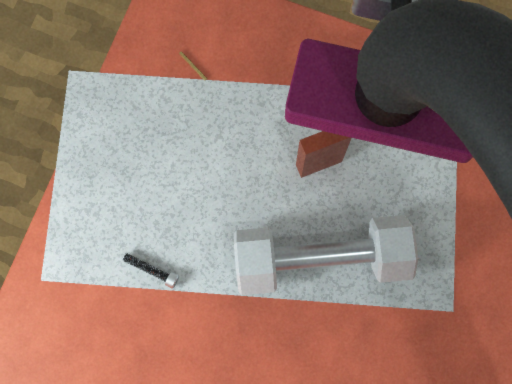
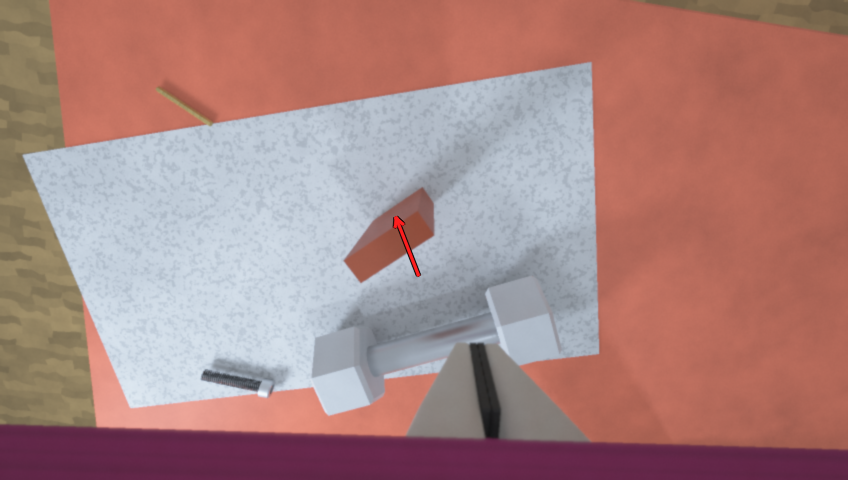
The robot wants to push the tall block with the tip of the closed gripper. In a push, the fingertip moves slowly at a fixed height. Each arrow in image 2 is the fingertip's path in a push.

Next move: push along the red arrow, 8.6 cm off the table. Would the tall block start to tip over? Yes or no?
Yes
